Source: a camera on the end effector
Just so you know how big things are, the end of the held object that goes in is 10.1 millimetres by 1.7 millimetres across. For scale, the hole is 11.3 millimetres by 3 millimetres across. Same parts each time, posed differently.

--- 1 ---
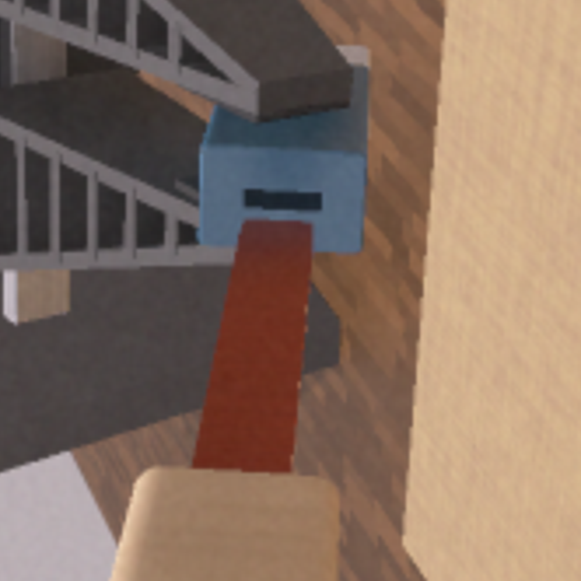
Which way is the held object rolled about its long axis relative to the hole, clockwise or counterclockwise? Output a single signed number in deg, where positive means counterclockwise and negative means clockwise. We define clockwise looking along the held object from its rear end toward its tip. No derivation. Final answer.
0

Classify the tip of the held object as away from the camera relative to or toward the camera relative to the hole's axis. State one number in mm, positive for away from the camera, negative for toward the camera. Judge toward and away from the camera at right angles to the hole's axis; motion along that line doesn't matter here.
0.0

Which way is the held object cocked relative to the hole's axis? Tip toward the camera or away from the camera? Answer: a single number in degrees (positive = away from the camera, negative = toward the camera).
0

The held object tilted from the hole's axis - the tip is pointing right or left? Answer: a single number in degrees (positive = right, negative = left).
0

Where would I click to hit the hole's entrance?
(282,200)

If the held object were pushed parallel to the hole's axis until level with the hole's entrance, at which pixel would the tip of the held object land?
(282,200)

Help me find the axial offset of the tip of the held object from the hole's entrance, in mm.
9.0

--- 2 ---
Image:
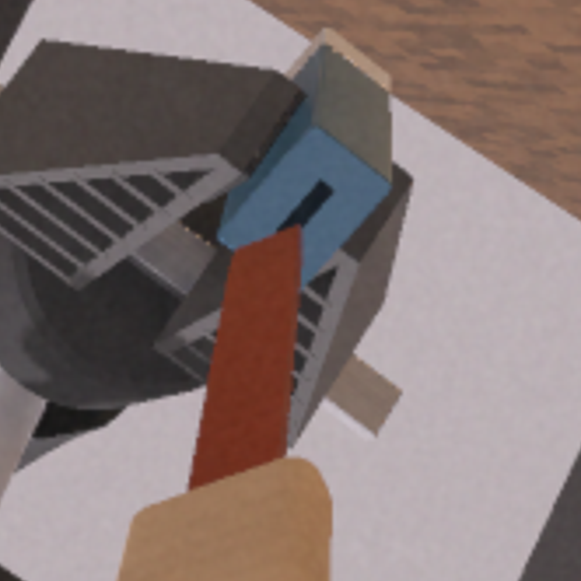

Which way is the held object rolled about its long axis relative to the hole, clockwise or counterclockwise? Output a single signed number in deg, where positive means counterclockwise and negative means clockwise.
-28

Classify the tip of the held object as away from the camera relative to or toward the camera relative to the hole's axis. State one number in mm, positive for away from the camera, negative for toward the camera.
-2.8

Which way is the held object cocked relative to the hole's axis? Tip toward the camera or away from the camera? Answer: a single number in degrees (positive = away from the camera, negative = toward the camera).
1

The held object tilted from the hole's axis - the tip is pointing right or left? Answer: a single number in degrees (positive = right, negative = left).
-1

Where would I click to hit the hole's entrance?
(304,211)

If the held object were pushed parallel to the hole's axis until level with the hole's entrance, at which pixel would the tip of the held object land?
(277,190)

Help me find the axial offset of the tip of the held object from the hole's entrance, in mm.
19.9

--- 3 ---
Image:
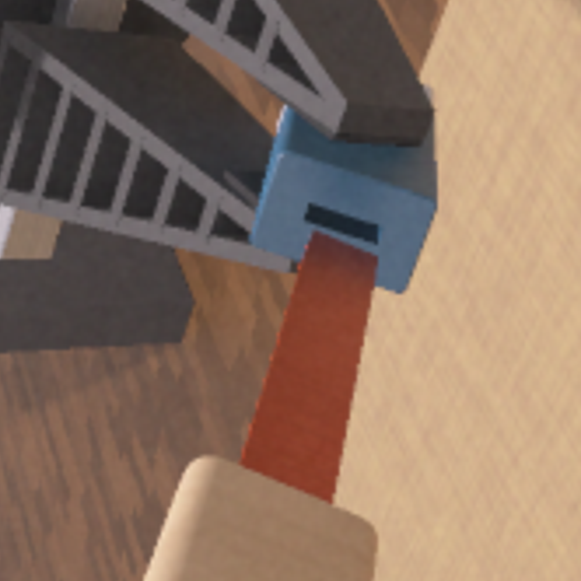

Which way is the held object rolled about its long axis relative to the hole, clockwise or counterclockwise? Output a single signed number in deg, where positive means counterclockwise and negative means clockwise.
-4

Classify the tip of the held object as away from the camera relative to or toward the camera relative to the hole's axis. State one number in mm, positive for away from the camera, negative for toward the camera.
-0.1

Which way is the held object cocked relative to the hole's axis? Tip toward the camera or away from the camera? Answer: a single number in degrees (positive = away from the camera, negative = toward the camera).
1

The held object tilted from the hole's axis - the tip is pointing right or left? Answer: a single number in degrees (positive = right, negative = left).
3

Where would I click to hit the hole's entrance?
(343,223)

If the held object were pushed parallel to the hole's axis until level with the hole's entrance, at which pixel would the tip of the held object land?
(346,223)

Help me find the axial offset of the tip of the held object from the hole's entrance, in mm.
8.4

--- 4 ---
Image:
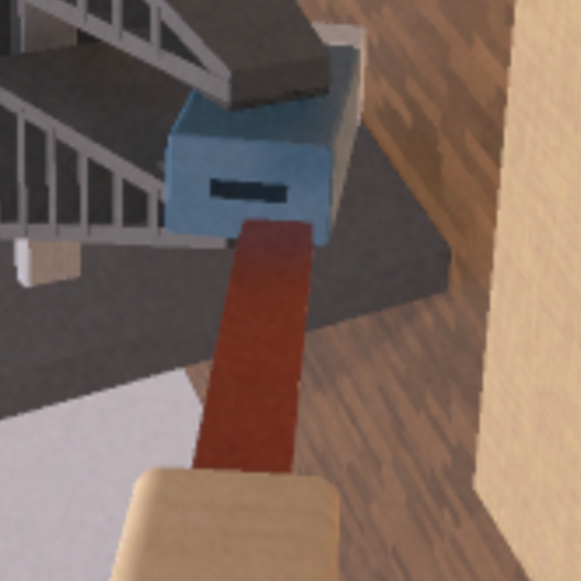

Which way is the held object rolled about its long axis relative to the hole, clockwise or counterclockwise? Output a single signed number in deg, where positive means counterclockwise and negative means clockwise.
0

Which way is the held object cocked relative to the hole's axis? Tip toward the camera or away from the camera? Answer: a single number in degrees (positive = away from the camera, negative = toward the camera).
4

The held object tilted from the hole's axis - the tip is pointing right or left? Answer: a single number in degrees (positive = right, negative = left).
-3

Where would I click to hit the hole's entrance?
(248,191)

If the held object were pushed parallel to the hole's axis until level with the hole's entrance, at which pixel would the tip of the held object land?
(285,200)

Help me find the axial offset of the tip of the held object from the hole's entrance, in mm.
8.0

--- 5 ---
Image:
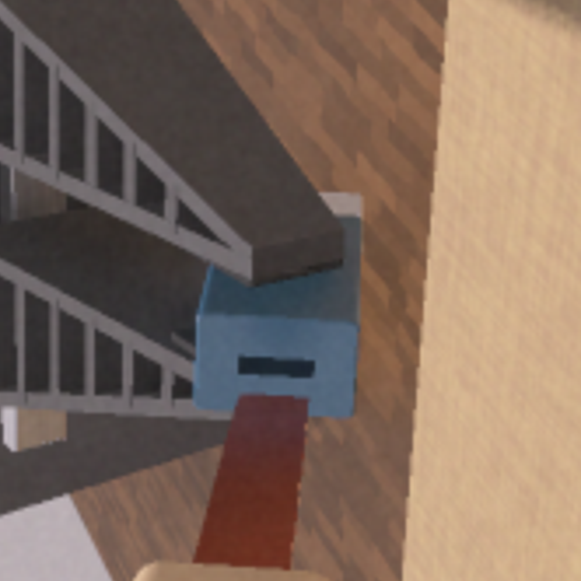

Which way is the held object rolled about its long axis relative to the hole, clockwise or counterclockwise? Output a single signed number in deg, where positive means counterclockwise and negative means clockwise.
0

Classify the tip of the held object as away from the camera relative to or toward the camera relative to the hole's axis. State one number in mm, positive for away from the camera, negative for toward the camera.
0.2

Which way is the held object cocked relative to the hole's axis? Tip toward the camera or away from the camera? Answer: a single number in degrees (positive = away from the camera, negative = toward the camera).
10

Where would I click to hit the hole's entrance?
(275,367)

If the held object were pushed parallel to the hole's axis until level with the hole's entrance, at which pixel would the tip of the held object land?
(278,368)

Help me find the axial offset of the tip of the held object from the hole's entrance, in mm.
9.9

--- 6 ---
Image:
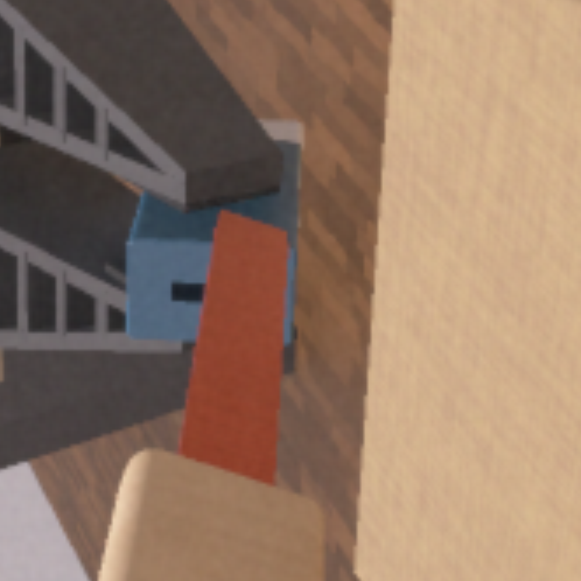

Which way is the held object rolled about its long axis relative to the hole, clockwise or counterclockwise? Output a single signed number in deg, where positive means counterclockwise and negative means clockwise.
-17

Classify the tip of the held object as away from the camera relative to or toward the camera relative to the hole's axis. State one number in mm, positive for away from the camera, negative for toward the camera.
-12.0

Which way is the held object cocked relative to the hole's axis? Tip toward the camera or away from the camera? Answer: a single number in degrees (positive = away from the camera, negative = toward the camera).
0

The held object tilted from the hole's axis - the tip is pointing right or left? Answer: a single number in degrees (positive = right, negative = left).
0

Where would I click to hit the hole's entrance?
(210,293)

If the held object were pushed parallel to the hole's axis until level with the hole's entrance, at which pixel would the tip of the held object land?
(253,219)

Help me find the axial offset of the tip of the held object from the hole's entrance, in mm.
1.3
